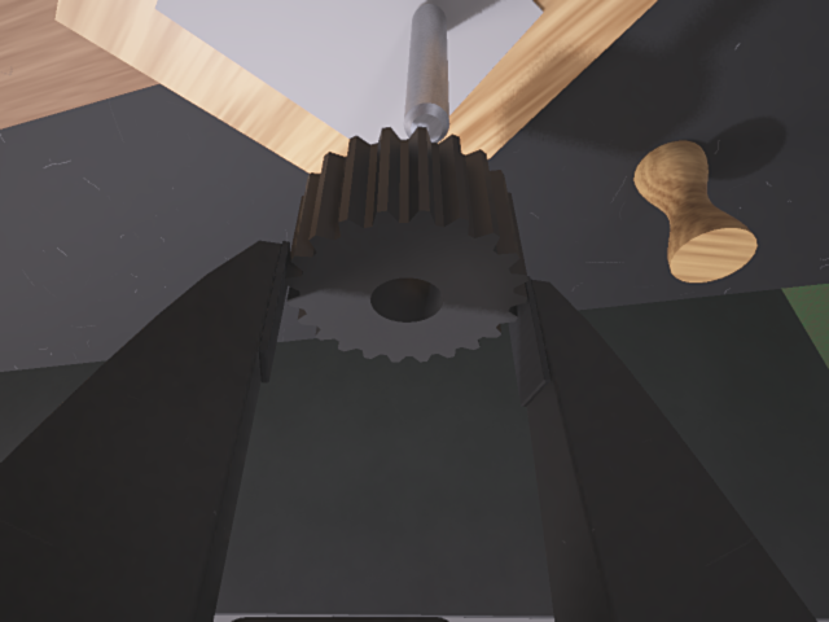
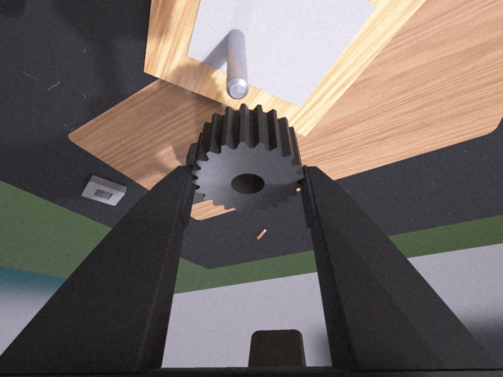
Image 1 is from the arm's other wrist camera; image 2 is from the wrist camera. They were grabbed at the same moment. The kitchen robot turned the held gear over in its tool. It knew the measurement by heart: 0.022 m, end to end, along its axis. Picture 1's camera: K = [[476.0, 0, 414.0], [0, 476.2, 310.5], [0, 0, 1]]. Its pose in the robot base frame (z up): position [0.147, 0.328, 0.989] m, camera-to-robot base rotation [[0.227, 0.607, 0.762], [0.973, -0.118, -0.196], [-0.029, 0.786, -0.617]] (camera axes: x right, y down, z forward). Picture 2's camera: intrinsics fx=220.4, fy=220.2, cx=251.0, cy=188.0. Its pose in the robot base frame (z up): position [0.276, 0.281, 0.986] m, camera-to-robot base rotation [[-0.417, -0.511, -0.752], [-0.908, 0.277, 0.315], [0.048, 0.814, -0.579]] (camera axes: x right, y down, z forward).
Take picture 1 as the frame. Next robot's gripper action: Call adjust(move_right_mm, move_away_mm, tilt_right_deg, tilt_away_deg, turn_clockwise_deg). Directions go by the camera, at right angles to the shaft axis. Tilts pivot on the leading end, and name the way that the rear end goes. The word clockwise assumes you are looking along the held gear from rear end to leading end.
adjust(3.7, 3.4, -2, -2, 0)
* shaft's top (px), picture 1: [426, 129]
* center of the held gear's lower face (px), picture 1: [407, 220]
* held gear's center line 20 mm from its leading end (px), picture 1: [407, 295]
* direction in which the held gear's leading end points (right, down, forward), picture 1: [-0.01, -0.80, 0.60]
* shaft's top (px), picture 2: [237, 91]
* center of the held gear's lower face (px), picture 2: [248, 146]
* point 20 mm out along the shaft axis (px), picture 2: [237, 113]
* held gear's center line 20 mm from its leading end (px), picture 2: [247, 181]
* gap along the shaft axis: 40.8 mm
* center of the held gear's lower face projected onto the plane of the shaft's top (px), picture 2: [245, 95]
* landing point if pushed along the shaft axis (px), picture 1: [413, 116]
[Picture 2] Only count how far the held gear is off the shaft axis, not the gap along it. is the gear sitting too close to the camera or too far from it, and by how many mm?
too far from the camera, 2.7 mm
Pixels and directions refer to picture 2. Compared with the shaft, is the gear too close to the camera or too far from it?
Too far
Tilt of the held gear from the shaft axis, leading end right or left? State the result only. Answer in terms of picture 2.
right
